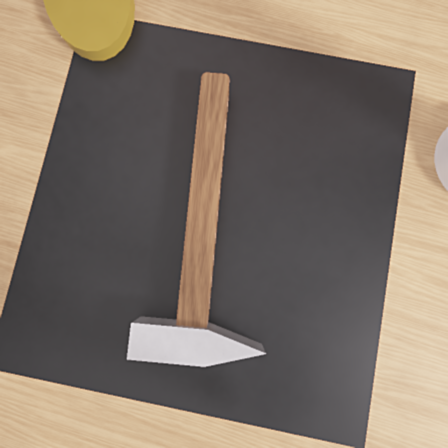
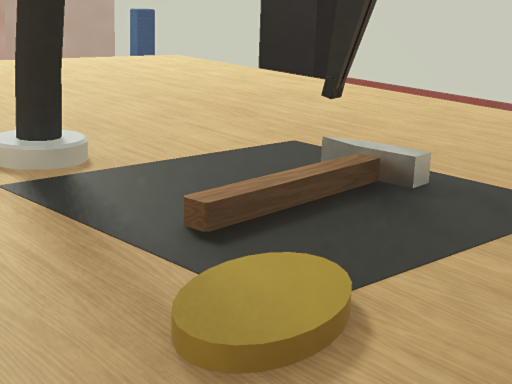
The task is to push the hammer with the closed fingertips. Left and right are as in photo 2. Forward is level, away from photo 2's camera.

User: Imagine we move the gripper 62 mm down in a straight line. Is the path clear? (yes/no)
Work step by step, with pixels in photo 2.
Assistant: Path of the gripper's tip: [331, 96] to [327, 154]
Height above the table: 55 mm to -7 mm
After 54 mm, a finger hits the table at [337, 148].
Answer: no
